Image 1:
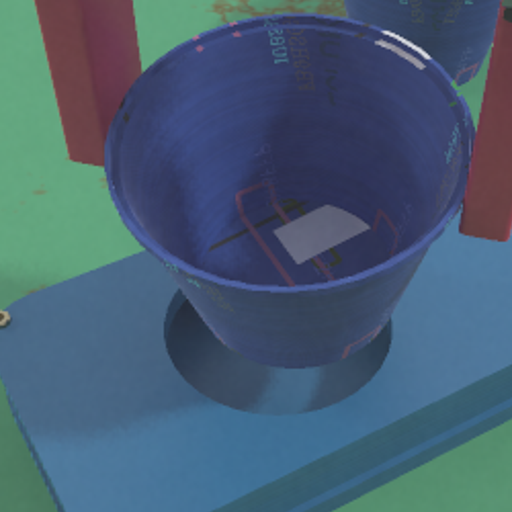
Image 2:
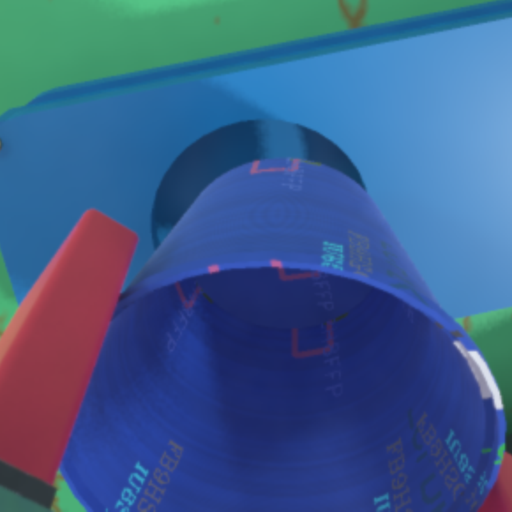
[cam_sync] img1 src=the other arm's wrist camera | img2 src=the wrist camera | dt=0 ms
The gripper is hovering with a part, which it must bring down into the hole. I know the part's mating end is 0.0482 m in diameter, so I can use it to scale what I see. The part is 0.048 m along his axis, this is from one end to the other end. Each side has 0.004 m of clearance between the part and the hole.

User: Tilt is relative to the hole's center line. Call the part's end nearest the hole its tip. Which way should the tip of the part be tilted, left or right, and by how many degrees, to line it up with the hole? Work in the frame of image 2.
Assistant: Left, 7 degrees

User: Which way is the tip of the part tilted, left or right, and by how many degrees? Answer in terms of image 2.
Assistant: Right, 7 degrees

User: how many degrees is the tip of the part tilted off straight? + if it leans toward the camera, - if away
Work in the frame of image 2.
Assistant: +8°

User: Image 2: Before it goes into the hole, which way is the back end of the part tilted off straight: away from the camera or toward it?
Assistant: The back end is tilted 8° away from the camera.

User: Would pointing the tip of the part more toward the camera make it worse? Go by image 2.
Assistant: Yes

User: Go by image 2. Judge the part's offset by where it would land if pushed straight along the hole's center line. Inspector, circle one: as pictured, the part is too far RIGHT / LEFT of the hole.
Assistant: Right
